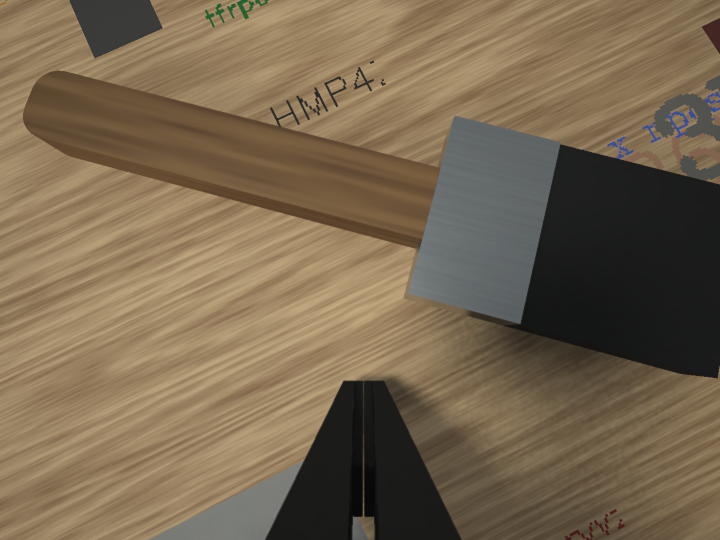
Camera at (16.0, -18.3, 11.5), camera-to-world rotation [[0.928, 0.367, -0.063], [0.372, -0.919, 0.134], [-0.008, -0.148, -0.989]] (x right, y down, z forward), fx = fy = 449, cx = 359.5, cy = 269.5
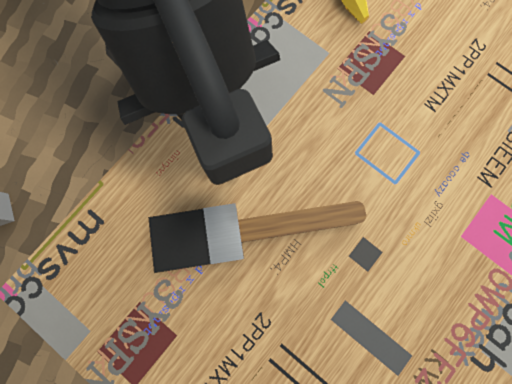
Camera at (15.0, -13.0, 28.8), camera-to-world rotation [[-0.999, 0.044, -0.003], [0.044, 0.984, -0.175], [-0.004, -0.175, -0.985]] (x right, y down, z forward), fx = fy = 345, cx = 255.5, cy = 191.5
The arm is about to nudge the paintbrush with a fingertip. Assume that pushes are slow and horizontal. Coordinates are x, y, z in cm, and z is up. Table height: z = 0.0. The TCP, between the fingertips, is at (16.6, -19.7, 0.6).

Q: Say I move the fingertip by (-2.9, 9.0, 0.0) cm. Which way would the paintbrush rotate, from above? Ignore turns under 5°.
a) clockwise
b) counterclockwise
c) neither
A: a
